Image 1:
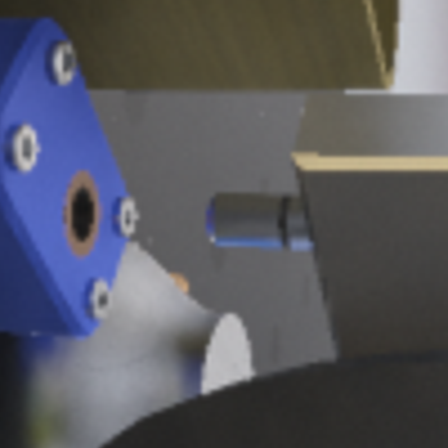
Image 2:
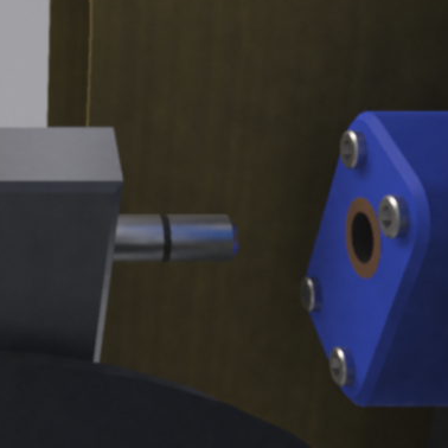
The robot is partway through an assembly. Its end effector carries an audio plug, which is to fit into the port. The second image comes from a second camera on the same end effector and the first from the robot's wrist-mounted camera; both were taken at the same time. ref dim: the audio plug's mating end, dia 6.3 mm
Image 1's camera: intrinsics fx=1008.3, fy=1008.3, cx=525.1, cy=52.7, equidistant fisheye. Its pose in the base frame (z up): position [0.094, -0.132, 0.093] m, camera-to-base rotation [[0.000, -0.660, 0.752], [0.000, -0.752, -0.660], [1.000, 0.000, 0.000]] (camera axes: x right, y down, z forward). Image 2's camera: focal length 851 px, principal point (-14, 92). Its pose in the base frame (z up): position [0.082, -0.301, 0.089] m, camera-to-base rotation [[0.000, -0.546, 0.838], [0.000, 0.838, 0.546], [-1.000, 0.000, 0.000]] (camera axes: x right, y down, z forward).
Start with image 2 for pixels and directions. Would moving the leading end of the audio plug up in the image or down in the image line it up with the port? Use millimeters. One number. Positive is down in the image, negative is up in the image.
-0.1
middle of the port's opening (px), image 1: (82, 214)
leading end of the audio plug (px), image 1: (212, 218)
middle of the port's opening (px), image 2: (362, 237)
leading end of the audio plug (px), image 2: (233, 238)
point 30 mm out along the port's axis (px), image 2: (138, 237)
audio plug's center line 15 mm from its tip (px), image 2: (121, 238)
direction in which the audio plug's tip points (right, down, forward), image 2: [1.00, 0.00, 0.00]
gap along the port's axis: 17.2 mm
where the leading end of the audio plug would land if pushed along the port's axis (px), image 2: (362, 238)
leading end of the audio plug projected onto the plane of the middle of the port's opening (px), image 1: (81, 213)
